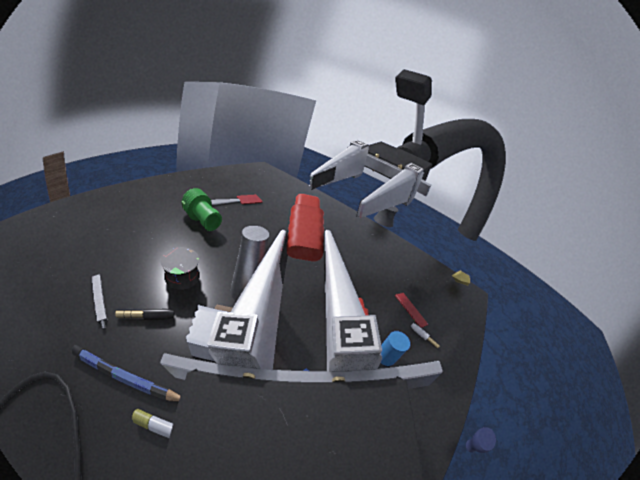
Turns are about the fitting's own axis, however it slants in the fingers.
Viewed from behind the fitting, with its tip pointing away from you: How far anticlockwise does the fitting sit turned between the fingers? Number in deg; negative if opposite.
-15

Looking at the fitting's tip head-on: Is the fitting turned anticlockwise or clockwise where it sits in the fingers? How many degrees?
anticlockwise, 15 degrees

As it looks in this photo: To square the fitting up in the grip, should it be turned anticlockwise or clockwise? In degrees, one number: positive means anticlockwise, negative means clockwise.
+15
